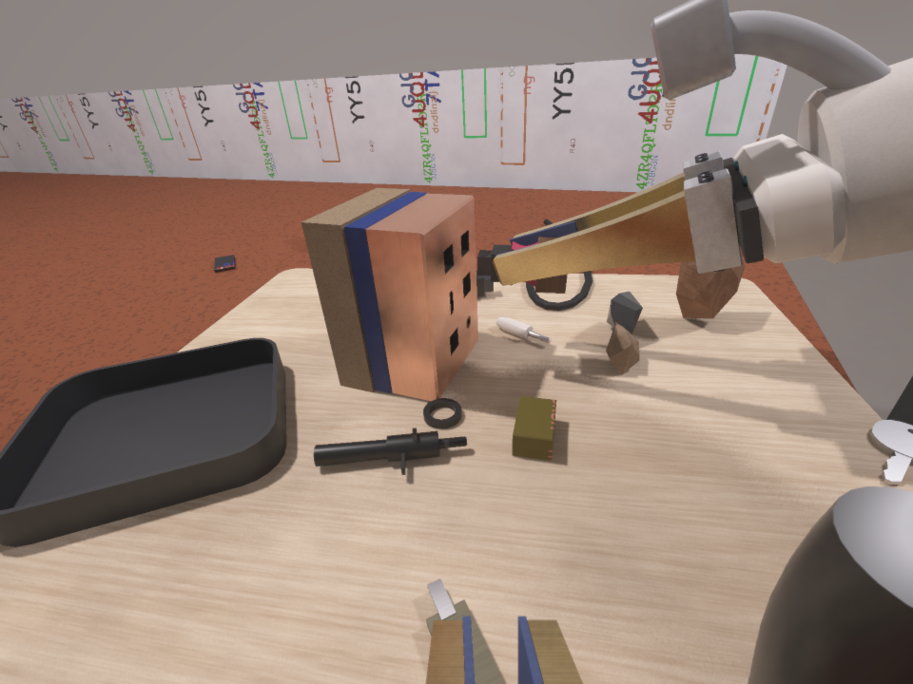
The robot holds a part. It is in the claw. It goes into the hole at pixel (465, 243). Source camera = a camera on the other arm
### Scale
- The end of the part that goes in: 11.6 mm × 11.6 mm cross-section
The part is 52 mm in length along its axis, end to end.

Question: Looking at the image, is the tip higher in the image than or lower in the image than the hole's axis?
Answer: lower
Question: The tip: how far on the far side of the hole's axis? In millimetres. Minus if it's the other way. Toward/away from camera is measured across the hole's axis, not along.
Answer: 4.4
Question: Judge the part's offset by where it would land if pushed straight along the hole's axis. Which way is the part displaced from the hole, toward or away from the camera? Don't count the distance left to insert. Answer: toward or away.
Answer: away
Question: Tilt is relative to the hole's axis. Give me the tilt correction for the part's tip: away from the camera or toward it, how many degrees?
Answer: Away from the camera, 12.2°
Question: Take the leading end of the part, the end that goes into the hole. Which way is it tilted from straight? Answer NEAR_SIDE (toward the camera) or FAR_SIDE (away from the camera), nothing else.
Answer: NEAR_SIDE
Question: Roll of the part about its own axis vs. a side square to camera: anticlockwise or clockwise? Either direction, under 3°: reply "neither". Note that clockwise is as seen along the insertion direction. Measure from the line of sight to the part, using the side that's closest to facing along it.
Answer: anticlockwise
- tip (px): x=478, y=262
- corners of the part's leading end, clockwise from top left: x=479, y=250, x=479, y=267, x=477, y=274, x=477, y=257
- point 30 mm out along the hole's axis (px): x=514, y=247
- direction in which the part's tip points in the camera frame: [-0.99, -0.06, 0.15]
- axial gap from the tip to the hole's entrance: 7.9 mm
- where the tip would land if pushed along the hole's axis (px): x=466, y=261
